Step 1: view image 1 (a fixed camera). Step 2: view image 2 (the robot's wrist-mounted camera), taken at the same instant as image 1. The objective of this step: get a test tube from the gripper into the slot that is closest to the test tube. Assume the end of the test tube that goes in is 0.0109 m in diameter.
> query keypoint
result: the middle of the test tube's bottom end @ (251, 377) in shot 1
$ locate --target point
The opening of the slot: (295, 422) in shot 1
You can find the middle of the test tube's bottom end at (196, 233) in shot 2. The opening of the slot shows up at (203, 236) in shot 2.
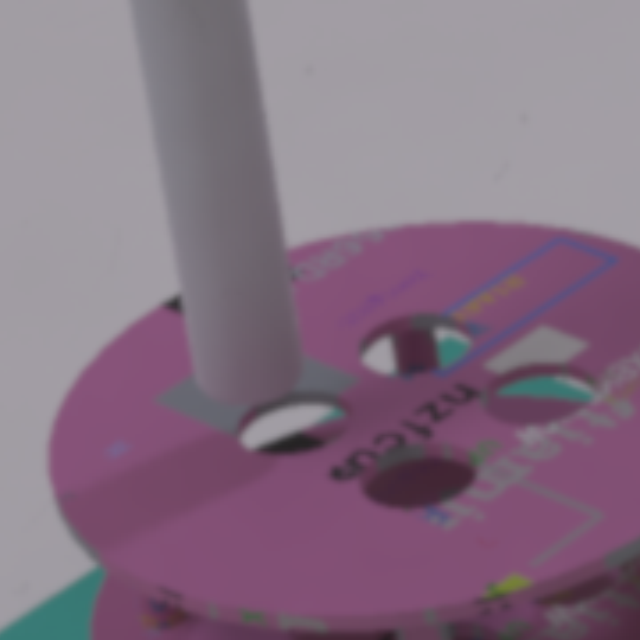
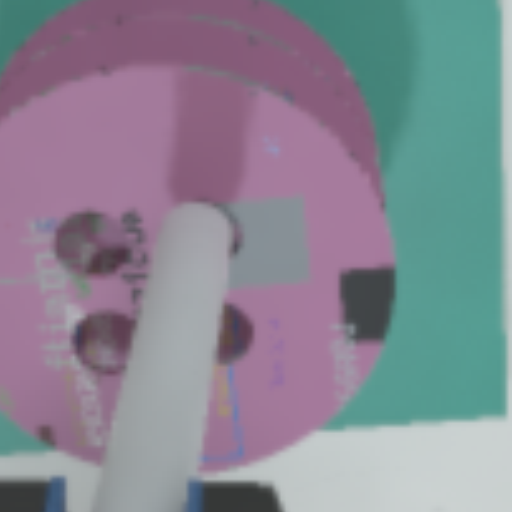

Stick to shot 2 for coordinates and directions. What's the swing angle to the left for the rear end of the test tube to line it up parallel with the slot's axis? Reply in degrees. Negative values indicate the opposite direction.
-3
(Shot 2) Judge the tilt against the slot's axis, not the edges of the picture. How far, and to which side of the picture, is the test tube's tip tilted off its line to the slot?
3° to the right
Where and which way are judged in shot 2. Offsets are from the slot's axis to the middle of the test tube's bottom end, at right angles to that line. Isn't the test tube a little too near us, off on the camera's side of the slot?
Yes
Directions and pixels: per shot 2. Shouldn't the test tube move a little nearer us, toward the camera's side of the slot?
No
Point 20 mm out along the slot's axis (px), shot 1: (262, 254)
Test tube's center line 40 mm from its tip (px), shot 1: (193, 28)
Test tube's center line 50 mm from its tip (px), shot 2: (159, 420)
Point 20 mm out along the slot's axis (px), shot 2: (198, 298)
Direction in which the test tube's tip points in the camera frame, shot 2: [0.10, -0.52, 0.85]
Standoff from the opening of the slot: 8.0 mm
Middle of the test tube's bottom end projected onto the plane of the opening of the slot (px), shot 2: (198, 209)
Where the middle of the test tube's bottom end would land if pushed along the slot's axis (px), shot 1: (264, 444)
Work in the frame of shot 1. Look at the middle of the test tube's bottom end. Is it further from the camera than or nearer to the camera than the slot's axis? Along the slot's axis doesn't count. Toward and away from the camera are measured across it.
Nearer
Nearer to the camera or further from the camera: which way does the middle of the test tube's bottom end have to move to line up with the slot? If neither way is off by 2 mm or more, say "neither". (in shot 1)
Further
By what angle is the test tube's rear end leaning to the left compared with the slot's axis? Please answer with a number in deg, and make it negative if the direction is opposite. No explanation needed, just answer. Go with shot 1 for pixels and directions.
-2
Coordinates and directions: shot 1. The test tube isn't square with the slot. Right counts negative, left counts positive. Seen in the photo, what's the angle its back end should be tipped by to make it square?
2°
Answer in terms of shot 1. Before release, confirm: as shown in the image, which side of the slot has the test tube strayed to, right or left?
Left
